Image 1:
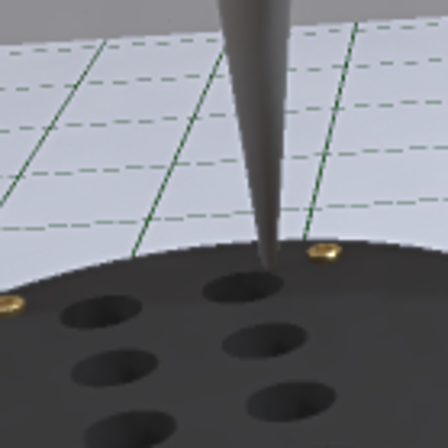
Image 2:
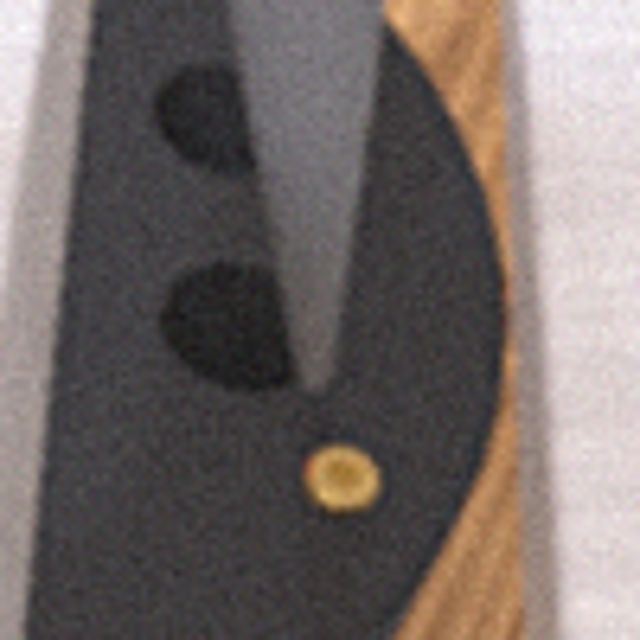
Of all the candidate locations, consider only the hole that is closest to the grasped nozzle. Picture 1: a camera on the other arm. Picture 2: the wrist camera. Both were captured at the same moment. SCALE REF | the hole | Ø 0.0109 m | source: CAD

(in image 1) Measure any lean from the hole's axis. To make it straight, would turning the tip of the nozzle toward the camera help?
Yes
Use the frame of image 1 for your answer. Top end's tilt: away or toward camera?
toward
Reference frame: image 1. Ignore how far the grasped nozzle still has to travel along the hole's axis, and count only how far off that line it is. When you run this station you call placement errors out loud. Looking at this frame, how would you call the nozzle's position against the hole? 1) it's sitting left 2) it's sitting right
2
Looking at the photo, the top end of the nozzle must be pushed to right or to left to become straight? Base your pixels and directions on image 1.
left
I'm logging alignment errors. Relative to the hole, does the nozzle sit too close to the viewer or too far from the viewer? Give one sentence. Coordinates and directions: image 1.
It sits too far from the viewer.
